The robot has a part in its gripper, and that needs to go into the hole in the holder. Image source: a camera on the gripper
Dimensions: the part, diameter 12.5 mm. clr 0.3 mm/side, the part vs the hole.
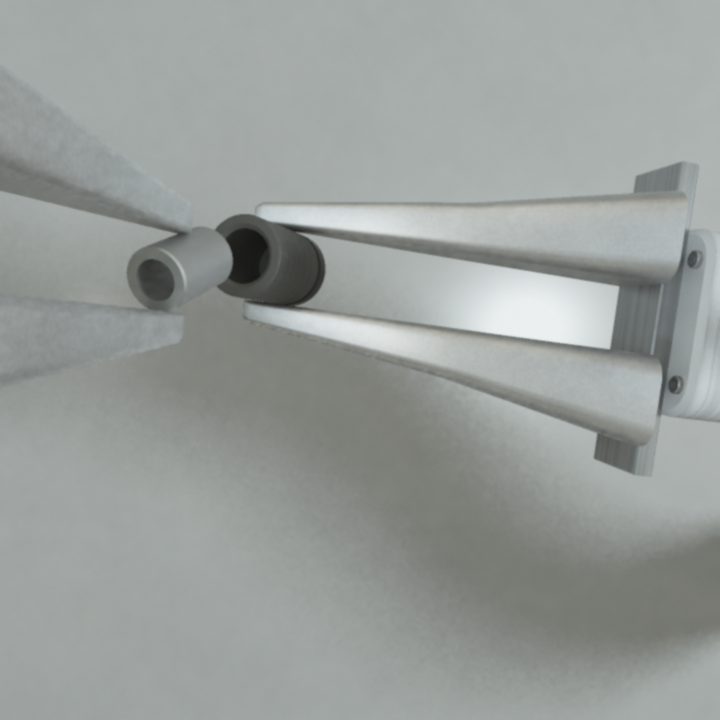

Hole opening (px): (241, 255)
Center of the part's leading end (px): (204, 256)
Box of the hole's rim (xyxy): [216, 227, 267, 283]
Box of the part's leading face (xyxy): [177, 226, 232, 286]
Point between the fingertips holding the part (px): (180, 273)
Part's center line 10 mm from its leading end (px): (179, 268)
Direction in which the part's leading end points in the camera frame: [0.30, -0.35, 0.89]
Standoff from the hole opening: 22.4 mm
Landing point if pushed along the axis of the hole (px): (253, 269)
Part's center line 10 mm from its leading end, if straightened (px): (178, 250)

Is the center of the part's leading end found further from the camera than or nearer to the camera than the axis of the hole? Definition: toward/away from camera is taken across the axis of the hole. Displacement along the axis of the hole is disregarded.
Nearer

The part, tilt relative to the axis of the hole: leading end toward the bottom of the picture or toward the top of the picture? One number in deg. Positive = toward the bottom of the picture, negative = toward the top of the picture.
-20

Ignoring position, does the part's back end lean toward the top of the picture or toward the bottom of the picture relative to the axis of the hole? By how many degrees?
20° down
